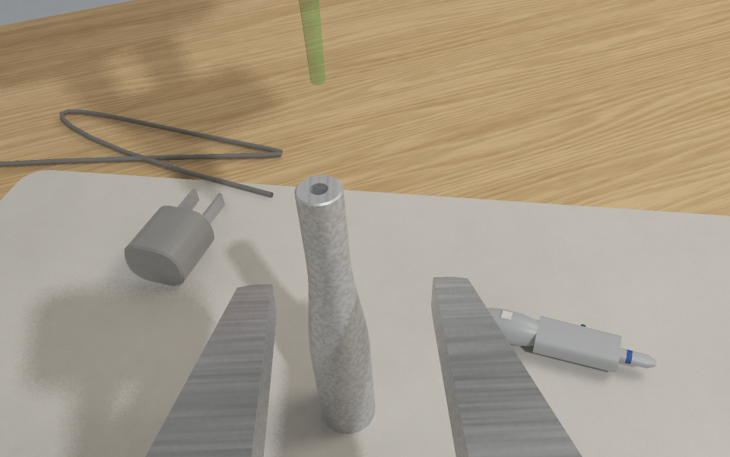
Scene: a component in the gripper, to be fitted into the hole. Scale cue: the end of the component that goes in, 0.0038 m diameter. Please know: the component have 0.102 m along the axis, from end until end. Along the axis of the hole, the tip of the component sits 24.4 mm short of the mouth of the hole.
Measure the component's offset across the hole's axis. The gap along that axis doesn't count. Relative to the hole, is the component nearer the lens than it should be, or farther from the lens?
Farther

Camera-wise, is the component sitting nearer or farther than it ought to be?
farther

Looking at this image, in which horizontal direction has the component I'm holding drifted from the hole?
To the right.
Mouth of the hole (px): (318, 189)
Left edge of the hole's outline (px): (309, 190)
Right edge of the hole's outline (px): (328, 187)
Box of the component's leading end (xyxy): [310, 77, 325, 84]
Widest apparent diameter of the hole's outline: 19 px
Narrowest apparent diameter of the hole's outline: 12 px
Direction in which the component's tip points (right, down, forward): [0.05, 0.74, 0.67]
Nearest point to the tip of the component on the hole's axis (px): (305, 92)
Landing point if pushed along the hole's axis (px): (329, 177)
